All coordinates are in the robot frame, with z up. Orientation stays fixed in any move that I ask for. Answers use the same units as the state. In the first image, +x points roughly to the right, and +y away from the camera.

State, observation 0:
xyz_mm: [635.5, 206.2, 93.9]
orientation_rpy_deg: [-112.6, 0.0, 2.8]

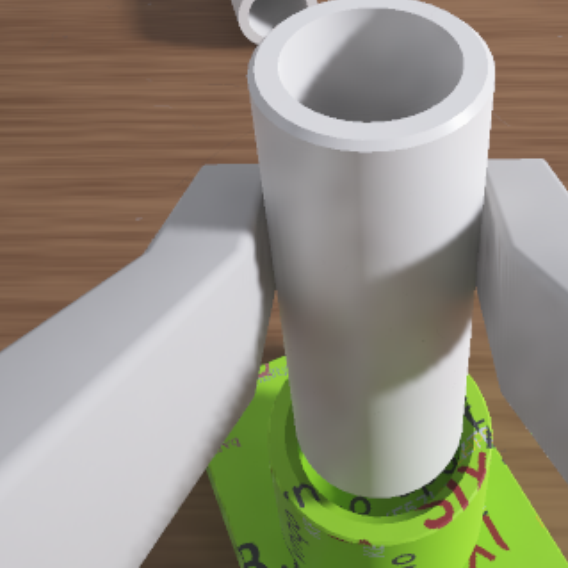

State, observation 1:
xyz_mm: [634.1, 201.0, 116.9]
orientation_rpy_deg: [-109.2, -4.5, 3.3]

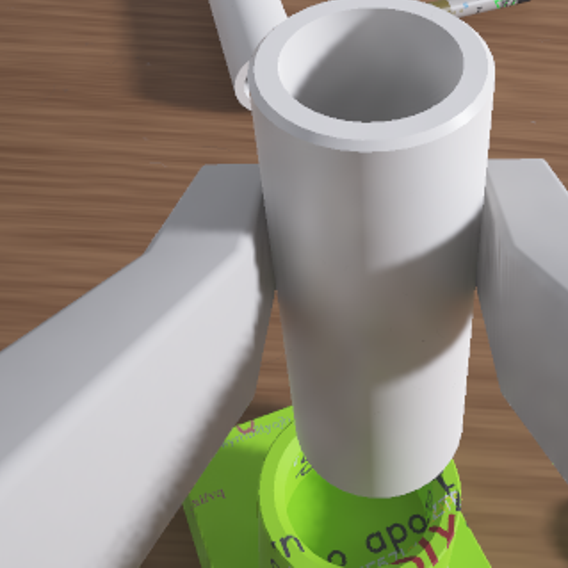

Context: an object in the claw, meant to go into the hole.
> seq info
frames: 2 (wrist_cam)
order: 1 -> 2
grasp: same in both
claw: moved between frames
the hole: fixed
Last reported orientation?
[-109.2, -4.5, 3.3]
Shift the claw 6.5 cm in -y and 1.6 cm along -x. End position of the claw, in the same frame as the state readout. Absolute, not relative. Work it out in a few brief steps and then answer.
Now at [634.1, 201.0, 116.9]
Move by [-16.0, -65.0, 0.0]
x: 634.1 - 16.0 = 618.1
y: 201.0 - 65.0 = 136.0
z: 116.9 + 0.0 = 116.9
=> [618.1, 136.0, 116.9]
